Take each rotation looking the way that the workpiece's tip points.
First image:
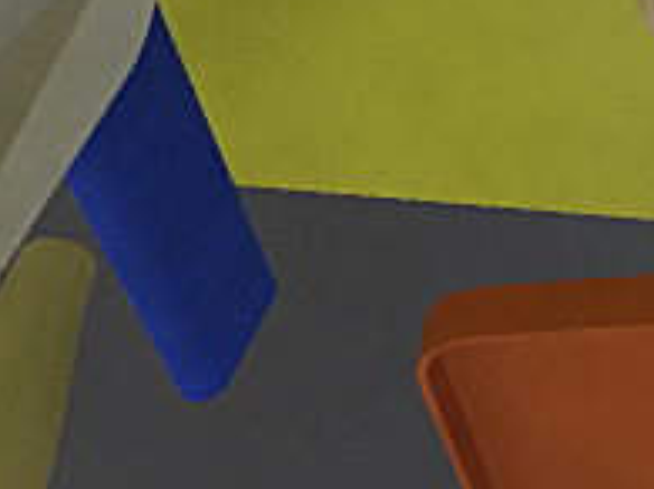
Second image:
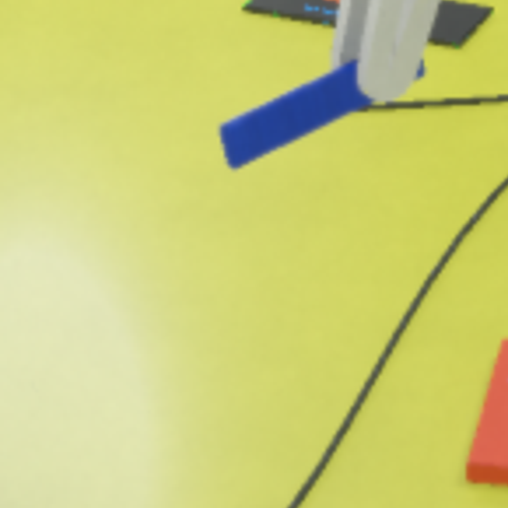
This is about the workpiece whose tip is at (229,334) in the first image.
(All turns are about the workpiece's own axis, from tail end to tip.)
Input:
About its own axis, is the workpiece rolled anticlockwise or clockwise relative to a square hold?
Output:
clockwise
